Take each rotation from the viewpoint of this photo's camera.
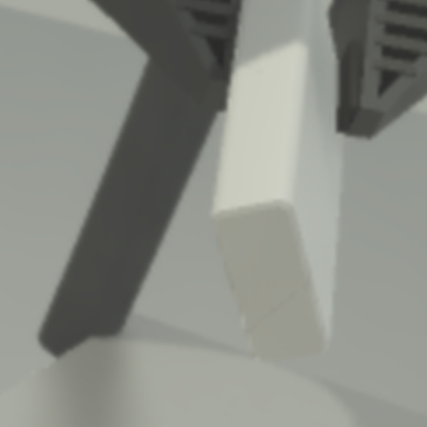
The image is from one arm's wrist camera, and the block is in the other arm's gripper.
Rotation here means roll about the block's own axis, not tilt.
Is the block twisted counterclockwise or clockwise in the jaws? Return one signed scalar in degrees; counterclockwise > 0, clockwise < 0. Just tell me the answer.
31
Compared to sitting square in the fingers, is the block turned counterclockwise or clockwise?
Counterclockwise
